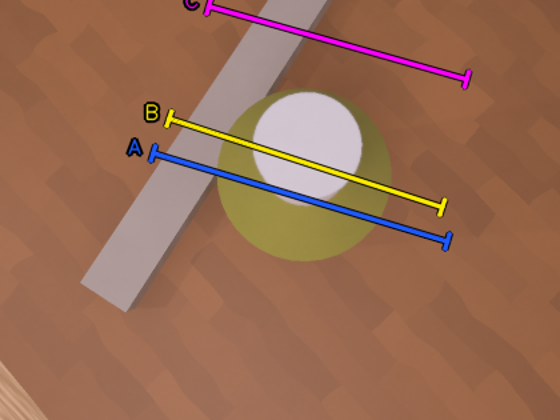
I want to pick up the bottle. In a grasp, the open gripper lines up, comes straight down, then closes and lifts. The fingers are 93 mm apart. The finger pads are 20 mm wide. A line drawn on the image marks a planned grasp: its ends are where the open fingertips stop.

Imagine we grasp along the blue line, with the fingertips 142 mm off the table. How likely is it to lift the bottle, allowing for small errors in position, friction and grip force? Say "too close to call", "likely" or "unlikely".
likely
